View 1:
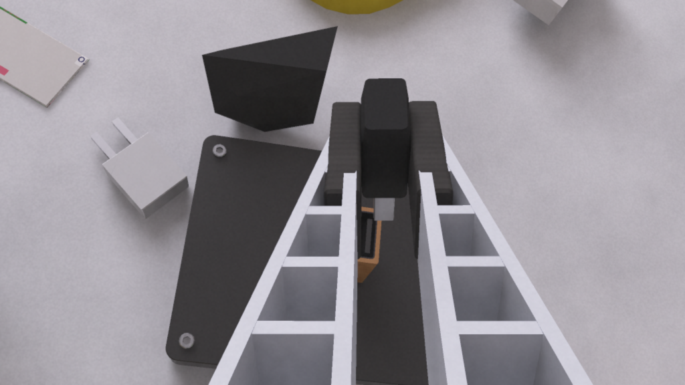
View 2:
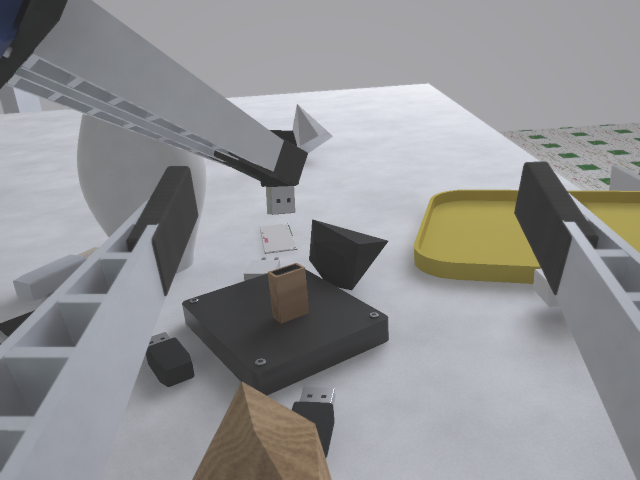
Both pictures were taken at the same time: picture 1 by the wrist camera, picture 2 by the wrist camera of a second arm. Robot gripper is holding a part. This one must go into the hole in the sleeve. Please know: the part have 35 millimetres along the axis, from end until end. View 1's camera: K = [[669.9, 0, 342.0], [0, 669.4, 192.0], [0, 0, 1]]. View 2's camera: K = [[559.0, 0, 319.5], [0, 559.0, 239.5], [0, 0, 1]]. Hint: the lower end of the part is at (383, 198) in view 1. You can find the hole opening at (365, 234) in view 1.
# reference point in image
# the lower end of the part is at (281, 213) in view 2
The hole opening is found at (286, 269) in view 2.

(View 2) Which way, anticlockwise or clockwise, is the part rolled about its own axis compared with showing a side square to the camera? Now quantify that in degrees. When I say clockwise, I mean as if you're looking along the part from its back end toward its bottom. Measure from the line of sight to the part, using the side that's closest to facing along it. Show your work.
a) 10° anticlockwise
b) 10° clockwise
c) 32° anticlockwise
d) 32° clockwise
Across its bottom, its midline runs from (269, 214) to (292, 212)
Square to the camera, that would run from (267, 214) to (295, 213)
So it's rolled about 32° anticlockwise
Answer: c

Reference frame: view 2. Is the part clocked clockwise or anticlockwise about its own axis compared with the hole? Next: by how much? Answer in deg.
anticlockwise, 4°

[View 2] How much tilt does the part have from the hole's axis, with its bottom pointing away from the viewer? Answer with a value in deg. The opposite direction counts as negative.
-15

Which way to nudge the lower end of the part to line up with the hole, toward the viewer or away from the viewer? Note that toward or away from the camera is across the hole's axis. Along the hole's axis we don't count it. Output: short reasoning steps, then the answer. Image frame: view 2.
View 2: bottom at (281, 213), hole at (286, 269)
View 1: bottom at (383, 198), hole at (365, 234)
Let g be the gap along the axis, d the offset away from view 2's camera, and s the offset to the right in view 2
s ≈ 0.4 mm
In view 2 it looks 24.4 mm out along the axis: 0.92 g + 0.4 d = 24.4
In view 1 it looks -1.1 mm across the axis (right is positive): -1.0 d + 0.03 s = -1.1
Solving: g = 26.0 mm, d = 1.1 mm
Answer: toward
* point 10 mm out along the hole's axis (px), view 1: (373, 223)
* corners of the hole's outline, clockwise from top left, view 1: (358, 211), (376, 214), (373, 258), (354, 255)
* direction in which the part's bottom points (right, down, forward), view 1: [0.04, 0.51, 0.86]
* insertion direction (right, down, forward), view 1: [-0.15, 0.34, 0.93]
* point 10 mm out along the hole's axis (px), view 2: (284, 249)
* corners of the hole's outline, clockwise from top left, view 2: (271, 272), (295, 264), (301, 267), (277, 275)
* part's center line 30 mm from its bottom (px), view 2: (277, 143)
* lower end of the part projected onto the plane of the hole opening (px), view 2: (287, 268)
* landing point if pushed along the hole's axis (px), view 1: (363, 231)
